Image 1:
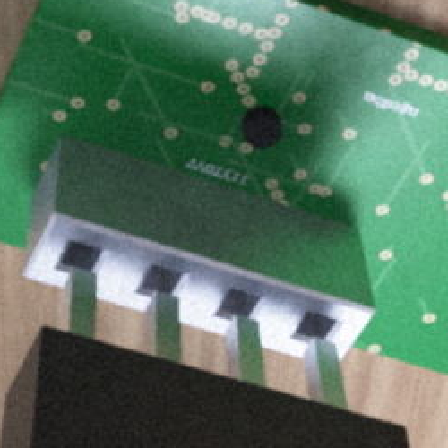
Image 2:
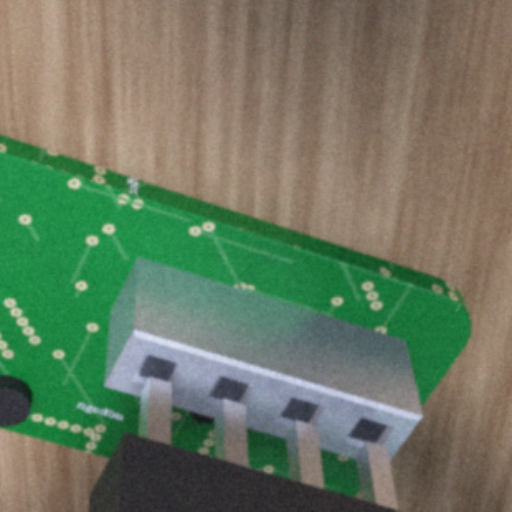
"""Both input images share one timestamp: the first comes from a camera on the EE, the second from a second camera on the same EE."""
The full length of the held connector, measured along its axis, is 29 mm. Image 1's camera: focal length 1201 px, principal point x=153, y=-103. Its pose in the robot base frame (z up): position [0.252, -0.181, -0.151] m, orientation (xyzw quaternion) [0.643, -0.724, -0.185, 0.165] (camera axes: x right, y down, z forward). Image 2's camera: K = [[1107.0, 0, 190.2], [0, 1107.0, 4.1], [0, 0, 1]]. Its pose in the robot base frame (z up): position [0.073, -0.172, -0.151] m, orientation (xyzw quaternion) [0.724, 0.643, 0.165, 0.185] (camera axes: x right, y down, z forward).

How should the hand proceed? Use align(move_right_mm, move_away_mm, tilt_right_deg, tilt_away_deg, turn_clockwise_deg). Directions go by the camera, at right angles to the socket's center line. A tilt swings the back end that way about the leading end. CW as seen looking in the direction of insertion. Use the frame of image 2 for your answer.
align(0.1, 0.1, 0, 0, 0)
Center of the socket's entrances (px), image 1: x=201, y=296
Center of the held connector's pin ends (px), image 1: x=202, y=314
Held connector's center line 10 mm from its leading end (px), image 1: x=207, y=406
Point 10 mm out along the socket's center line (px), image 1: x=205, y=385
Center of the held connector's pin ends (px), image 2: x=266, y=420
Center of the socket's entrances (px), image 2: x=265, y=404
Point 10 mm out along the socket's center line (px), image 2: x=271, y=487
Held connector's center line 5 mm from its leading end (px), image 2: x=268, y=461
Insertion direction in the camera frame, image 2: [0.00, -0.48, 0.88]
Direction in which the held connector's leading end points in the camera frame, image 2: [0.01, -0.48, 0.88]
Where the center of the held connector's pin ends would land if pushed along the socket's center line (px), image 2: x=264, y=403
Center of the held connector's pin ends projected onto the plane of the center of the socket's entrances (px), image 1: x=201, y=296
